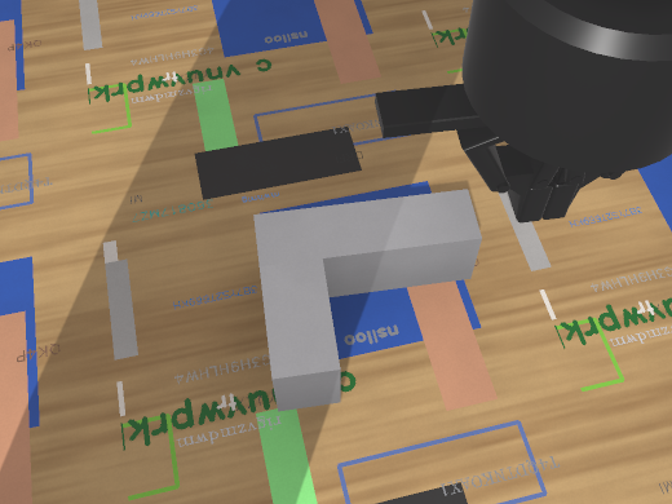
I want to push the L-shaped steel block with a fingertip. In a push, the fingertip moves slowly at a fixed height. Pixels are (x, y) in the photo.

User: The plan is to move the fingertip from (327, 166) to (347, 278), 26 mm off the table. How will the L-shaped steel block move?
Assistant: It slides along with almost no turn.
